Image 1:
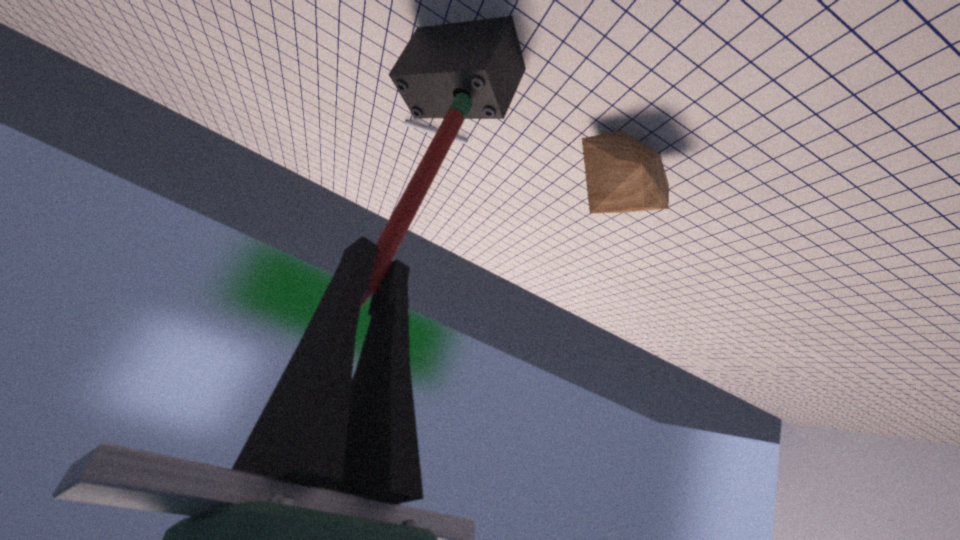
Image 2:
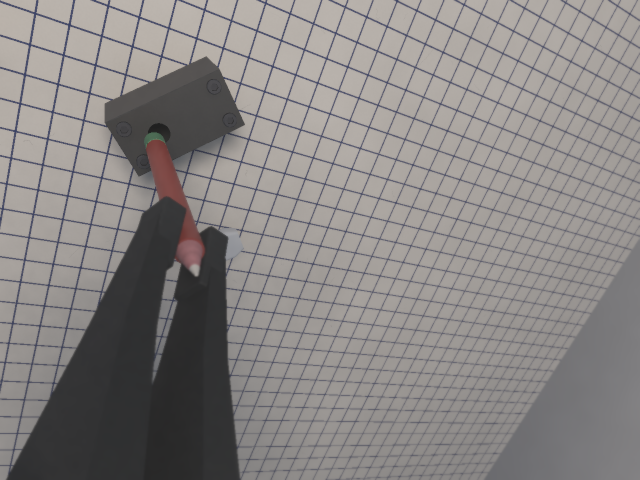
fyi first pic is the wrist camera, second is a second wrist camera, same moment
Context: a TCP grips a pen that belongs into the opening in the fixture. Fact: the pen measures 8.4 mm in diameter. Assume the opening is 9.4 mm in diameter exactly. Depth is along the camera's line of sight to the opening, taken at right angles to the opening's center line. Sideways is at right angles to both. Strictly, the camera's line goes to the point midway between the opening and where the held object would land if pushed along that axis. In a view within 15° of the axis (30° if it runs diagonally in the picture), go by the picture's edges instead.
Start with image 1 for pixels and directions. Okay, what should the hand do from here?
Move the pen 1.7 mm left and 2.9 mm away from the camera. Then slide it straight in.
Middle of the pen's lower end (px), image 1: (464, 99)
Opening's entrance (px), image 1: (462, 96)
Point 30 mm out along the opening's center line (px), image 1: (437, 145)
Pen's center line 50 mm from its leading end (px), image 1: (419, 185)
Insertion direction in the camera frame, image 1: [0.35, -0.87, 0.34]
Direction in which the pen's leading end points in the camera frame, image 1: [0.36, -0.86, 0.36]
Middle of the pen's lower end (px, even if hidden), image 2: (154, 141)
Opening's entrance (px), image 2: (159, 133)
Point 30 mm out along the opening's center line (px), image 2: (166, 155)
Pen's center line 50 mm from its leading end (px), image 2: (168, 184)
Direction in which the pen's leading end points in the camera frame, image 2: [-0.36, -0.46, 0.81]
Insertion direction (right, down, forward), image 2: [-0.35, -0.45, 0.82]
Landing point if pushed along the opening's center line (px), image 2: (153, 139)
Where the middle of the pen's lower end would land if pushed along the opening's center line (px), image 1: (467, 94)

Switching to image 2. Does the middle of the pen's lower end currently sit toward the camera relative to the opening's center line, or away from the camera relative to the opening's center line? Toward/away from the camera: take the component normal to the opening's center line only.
Away

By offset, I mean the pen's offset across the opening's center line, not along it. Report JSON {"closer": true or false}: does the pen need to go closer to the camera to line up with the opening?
{"closer": true}

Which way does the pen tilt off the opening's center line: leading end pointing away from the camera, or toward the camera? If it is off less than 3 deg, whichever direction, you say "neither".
neither
